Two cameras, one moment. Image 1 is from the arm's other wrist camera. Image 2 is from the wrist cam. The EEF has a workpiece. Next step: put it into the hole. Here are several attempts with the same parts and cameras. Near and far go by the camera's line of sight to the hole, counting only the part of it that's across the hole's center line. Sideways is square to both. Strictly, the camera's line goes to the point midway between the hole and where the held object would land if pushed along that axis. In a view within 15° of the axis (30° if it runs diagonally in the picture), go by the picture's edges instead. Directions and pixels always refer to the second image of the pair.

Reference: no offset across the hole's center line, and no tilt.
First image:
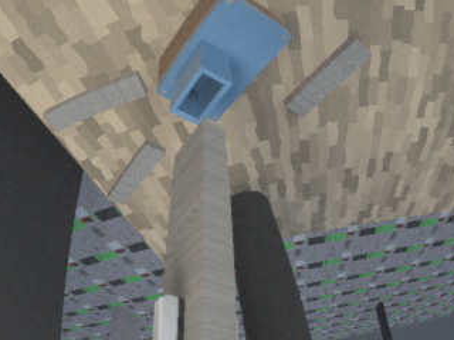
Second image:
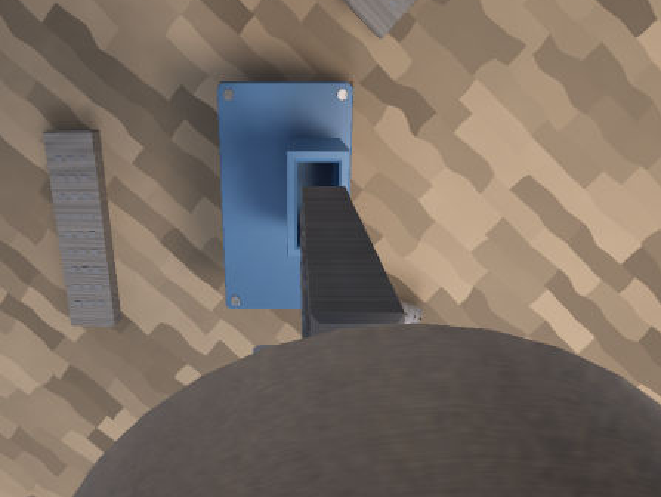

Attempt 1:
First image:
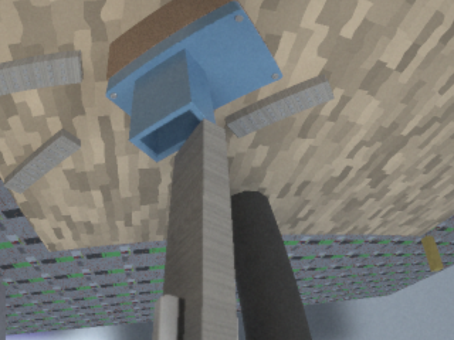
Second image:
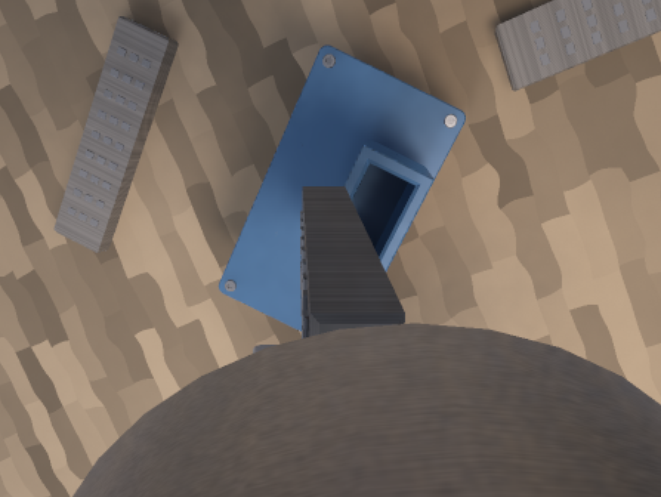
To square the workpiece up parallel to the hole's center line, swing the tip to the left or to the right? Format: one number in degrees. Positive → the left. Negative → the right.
-7.9
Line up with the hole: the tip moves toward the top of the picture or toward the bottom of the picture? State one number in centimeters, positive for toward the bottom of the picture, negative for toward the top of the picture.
-0.36
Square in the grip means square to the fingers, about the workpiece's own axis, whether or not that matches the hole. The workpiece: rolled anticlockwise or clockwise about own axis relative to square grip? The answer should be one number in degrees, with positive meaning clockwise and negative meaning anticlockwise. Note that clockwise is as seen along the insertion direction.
0.0
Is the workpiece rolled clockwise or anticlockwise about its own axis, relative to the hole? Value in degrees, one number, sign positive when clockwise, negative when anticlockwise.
-24.6
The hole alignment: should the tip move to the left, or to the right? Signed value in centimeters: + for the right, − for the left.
1.49
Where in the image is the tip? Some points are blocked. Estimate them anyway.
(322, 233)
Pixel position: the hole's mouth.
(368, 223)
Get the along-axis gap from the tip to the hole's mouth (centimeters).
0.20 cm

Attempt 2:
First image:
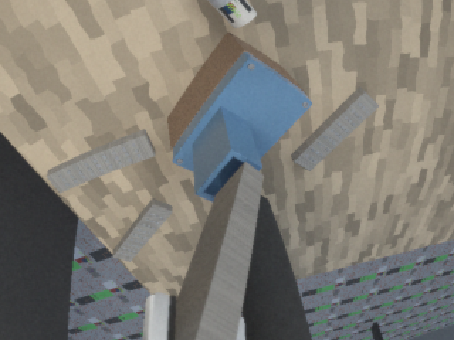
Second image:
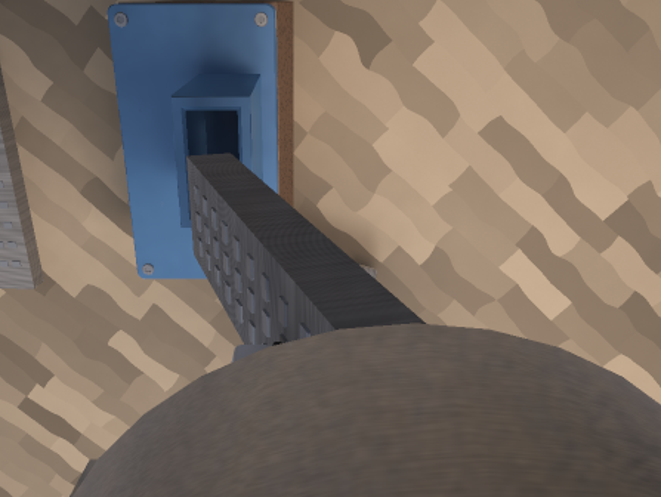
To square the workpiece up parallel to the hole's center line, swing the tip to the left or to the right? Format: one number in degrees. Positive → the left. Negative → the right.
-16.4
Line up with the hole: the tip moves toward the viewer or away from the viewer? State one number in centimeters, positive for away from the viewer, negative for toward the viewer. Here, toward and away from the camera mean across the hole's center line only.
-0.83
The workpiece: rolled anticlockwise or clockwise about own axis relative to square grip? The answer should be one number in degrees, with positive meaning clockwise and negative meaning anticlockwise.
0.1
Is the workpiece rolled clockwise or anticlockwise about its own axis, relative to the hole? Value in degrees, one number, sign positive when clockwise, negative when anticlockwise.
0.0
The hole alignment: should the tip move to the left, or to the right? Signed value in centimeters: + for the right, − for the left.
-0.41
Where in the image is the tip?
(210, 204)
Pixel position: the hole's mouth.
(214, 165)
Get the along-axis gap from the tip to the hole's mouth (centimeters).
1.35 cm

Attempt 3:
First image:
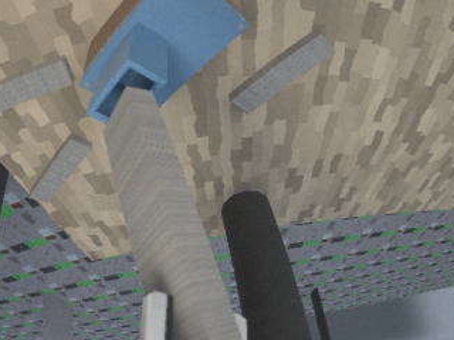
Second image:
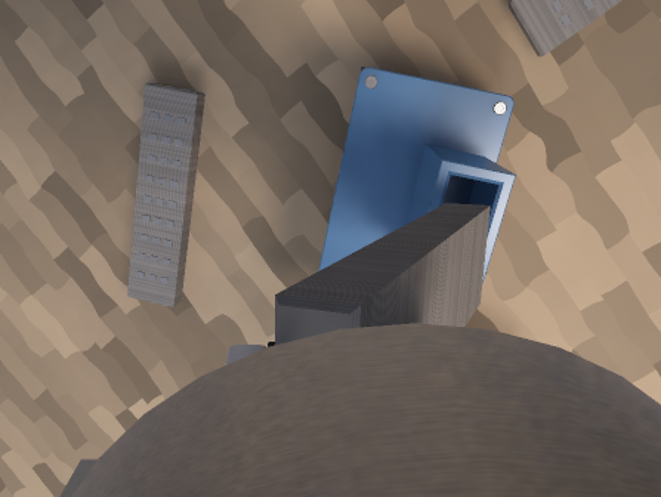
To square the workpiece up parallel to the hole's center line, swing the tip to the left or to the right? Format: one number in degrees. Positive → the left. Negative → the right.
17.5
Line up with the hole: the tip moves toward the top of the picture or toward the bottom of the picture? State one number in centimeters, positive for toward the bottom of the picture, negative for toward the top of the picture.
-0.40
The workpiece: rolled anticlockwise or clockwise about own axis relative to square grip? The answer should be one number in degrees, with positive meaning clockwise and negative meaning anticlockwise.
0.6
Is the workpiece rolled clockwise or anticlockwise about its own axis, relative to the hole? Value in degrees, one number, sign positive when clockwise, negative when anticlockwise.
-10.8
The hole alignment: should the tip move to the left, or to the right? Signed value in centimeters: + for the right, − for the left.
0.09
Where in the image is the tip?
(464, 253)
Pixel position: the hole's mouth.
(461, 229)
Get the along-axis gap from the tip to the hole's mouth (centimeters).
1.84 cm

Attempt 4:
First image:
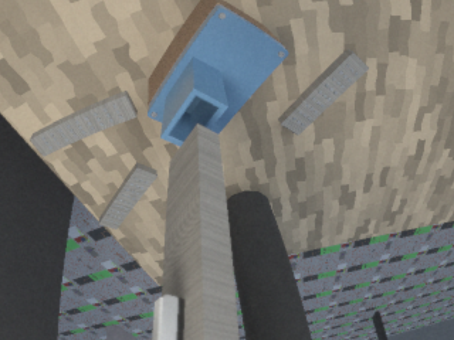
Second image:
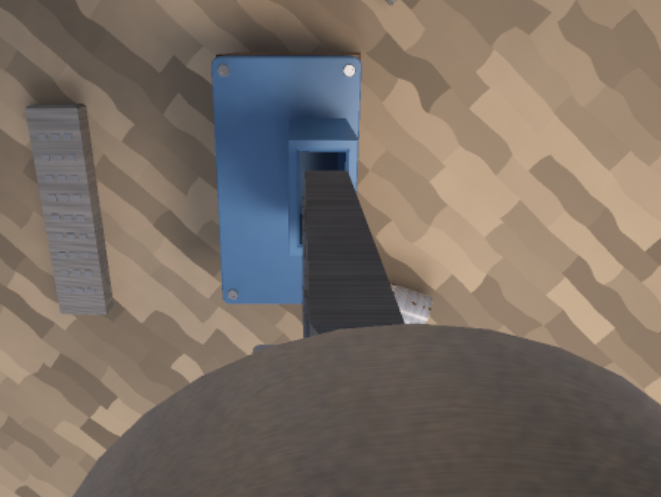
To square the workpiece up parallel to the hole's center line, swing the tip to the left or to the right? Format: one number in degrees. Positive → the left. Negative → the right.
0.2
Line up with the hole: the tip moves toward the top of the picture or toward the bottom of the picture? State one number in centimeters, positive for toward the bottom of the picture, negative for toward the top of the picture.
0.03
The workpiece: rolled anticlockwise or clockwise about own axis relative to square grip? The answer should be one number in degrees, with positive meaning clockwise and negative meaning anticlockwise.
0.0
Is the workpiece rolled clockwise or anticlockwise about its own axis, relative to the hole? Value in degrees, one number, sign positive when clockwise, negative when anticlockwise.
0.0
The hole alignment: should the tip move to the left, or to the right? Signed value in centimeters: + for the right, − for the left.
0.00
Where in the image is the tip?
(325, 218)
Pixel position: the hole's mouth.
(322, 199)
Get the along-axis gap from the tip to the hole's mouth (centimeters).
2.97 cm

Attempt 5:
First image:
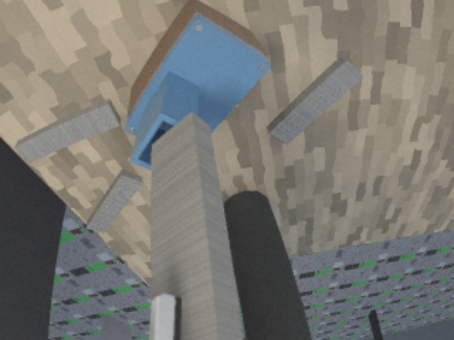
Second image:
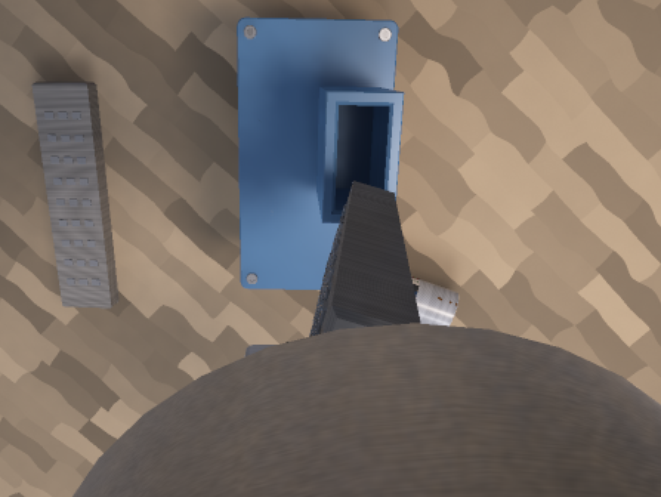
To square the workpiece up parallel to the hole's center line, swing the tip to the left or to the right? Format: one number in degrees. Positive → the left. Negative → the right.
6.0
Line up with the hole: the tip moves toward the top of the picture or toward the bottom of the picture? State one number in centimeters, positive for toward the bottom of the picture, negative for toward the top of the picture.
-2.18
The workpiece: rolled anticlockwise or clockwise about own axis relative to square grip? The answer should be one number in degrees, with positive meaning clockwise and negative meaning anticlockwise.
15.3
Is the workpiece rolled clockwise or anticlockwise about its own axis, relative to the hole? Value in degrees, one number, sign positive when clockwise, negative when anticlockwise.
14.2
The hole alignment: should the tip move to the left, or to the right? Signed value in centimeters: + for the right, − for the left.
0.11
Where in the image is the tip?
(359, 232)
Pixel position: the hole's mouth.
(361, 160)
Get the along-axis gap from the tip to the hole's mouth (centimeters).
1.24 cm
